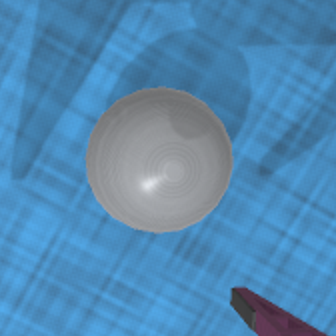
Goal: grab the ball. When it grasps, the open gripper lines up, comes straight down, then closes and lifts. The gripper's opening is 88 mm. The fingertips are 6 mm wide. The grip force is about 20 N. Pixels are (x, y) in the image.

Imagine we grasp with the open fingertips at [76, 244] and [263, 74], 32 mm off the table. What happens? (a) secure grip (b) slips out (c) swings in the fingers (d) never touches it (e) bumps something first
a
